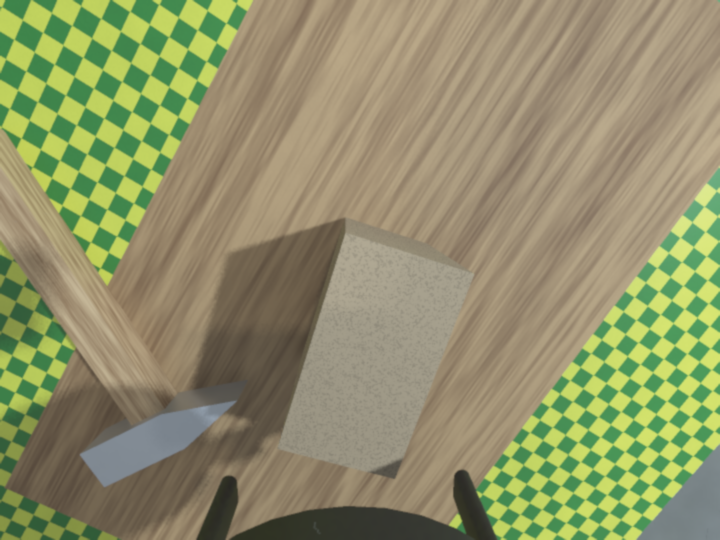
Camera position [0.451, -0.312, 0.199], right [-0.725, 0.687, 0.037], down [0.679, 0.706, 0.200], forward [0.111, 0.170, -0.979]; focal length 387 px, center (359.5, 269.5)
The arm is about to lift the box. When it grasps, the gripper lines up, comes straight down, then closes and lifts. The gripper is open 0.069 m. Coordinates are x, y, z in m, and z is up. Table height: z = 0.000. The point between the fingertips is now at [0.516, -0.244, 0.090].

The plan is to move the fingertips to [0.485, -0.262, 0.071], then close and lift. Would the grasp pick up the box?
Yes

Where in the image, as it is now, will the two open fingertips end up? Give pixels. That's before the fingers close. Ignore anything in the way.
[275, 362] and [470, 359]

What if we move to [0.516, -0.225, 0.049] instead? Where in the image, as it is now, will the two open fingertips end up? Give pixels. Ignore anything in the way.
[296, 443] and [454, 440]

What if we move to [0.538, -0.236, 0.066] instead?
[231, 490] and [406, 485]

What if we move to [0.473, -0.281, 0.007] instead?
[287, 265] and [424, 265]

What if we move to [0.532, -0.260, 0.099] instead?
[151, 512] and [385, 505]

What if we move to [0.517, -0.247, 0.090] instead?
[229, 487] and [443, 481]

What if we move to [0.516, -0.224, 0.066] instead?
[292, 473] and [467, 469]

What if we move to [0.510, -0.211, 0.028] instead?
[331, 427] and [470, 424]
